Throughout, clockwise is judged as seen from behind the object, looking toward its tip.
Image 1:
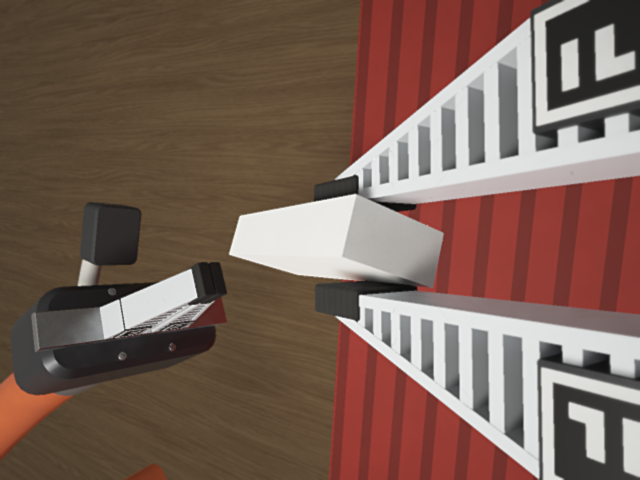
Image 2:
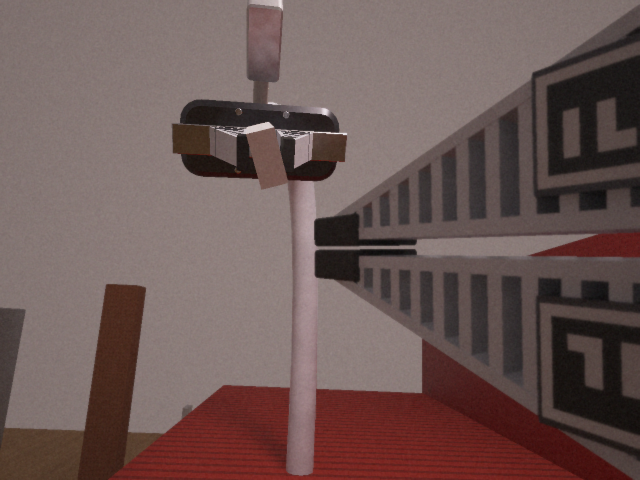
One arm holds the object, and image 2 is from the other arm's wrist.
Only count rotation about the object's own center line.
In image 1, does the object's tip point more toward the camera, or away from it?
away
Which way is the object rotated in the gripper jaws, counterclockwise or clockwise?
clockwise
